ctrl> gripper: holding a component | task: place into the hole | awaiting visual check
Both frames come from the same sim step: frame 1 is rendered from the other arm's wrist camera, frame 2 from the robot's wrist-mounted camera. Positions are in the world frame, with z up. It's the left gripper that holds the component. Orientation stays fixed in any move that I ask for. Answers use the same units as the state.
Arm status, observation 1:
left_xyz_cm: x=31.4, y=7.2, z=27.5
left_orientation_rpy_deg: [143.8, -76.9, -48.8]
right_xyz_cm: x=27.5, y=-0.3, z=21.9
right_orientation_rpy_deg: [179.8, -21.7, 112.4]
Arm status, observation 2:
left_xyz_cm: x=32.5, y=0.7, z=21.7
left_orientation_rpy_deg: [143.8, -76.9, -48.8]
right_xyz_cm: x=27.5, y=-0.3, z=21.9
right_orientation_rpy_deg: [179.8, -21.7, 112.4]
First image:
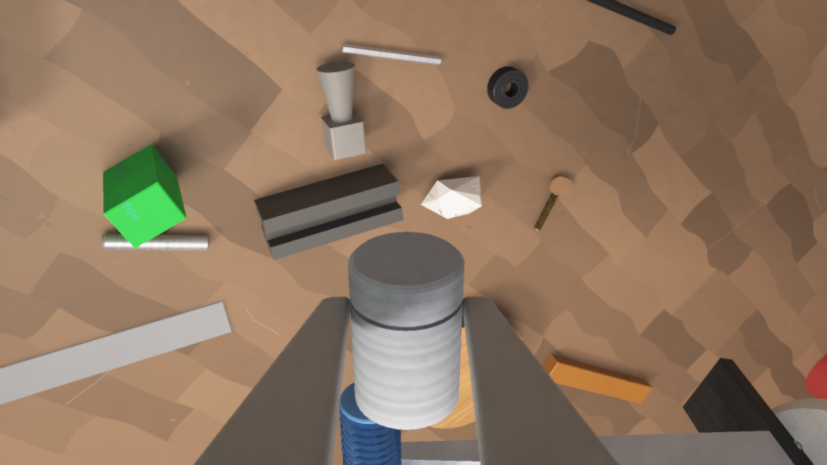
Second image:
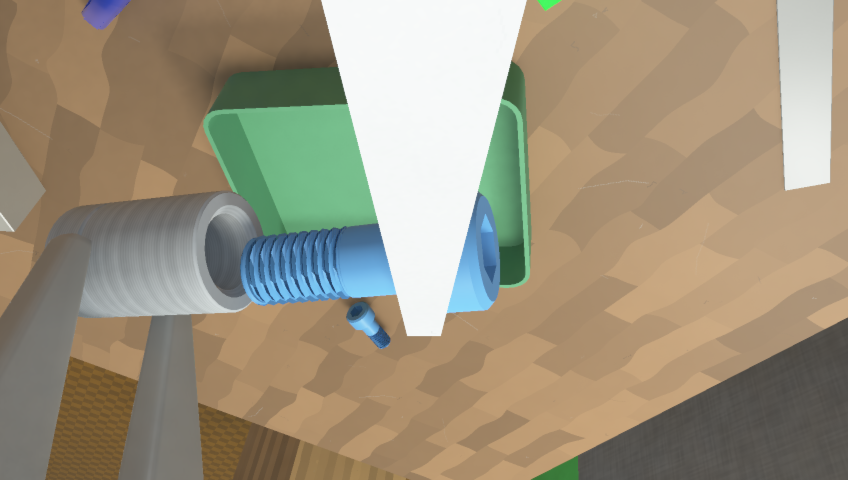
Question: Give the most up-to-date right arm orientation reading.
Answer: [179.8, -21.7, 112.4]
